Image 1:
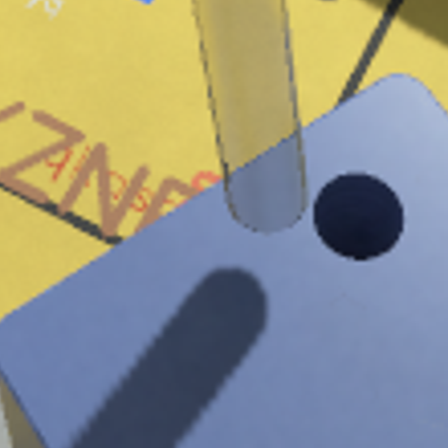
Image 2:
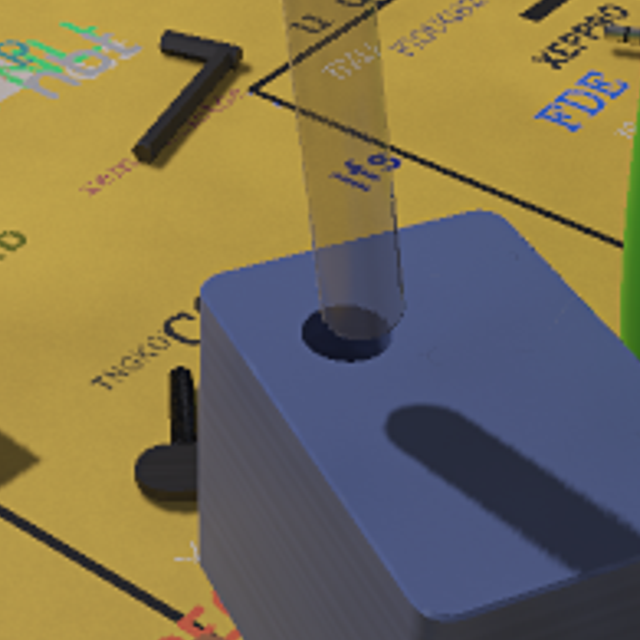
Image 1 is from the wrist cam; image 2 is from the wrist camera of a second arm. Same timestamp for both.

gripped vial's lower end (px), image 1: (267, 199)
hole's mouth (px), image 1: (358, 215)
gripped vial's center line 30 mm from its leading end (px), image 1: (248, 64)
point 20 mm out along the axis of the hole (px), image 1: (370, 151)
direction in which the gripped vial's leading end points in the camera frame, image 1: [0.11, 0.68, 0.72]
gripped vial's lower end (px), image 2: (363, 314)
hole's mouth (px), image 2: (346, 333)
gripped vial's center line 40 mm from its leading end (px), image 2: (332, 38)
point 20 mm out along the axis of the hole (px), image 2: (354, 203)
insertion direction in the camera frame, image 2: [-0.03, 0.86, 0.51]
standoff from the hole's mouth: 13 mm
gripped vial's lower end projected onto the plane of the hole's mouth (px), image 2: (358, 396)
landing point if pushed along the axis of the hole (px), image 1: (264, 238)

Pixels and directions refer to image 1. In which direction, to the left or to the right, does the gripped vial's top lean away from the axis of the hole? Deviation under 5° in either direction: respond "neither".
left

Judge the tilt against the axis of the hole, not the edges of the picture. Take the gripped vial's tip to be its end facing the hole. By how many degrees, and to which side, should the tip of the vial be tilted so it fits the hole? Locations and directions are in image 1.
7° to the left

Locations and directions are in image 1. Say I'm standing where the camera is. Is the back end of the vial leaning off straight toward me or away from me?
Away

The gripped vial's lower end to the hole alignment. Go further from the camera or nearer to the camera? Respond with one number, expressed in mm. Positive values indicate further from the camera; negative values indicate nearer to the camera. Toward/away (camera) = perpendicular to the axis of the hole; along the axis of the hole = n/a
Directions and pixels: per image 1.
5

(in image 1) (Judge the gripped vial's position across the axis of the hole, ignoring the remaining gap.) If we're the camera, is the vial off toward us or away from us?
toward us

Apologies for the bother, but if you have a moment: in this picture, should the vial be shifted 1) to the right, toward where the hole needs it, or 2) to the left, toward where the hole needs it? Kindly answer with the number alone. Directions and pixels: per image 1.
1

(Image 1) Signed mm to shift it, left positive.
-12 mm

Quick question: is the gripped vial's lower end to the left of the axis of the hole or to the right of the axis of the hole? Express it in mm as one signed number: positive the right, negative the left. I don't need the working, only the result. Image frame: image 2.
2
